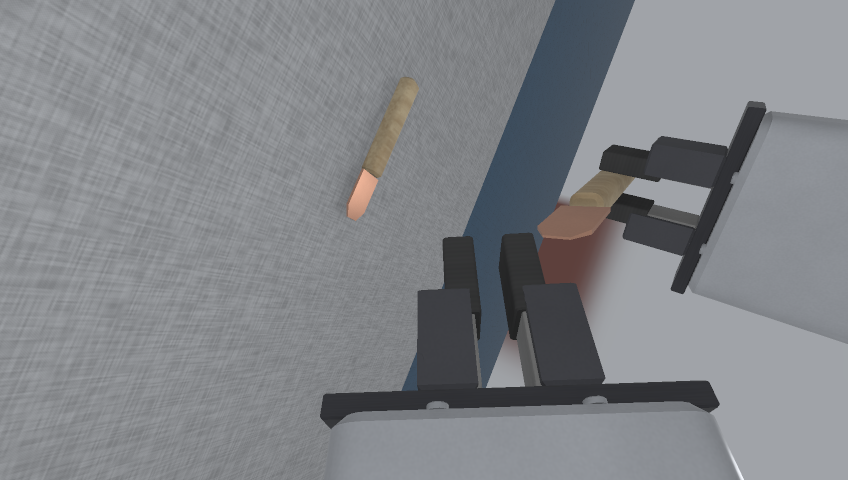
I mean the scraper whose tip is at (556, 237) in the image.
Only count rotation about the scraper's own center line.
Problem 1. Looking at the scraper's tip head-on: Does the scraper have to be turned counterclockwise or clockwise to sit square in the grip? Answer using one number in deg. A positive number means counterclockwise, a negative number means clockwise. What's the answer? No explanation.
-14.1
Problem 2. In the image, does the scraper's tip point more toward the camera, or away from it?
toward
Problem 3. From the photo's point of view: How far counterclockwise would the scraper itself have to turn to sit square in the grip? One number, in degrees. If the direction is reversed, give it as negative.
-14.1
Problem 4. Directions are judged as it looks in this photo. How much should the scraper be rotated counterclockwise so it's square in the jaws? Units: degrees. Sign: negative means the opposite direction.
-14.1
